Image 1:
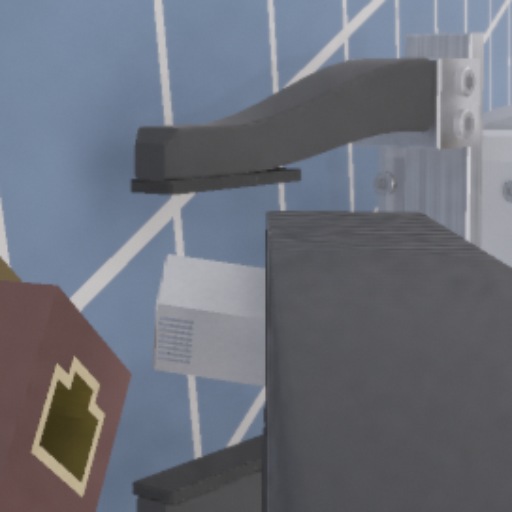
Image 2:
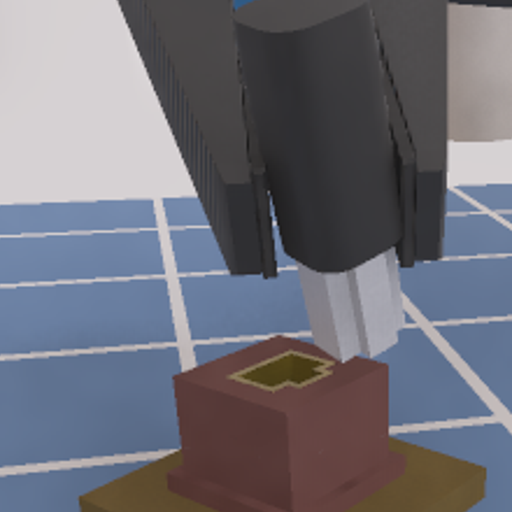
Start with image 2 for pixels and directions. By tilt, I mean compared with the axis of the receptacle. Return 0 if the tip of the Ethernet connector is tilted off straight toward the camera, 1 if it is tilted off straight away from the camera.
1
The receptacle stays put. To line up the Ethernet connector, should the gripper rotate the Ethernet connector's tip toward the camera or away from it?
Rotate the tip 16° toward the camera.
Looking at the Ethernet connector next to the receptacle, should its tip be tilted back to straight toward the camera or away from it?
Its tip should be tilted back toward the camera.
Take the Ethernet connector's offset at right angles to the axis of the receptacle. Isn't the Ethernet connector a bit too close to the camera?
Yes
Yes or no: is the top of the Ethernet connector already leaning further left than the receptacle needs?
yes
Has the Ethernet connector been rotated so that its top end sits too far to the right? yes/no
no
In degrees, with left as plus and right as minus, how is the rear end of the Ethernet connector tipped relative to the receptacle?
+8°
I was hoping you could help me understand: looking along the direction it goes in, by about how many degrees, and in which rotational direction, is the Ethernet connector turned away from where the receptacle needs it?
15° clockwise
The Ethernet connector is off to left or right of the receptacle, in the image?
Right
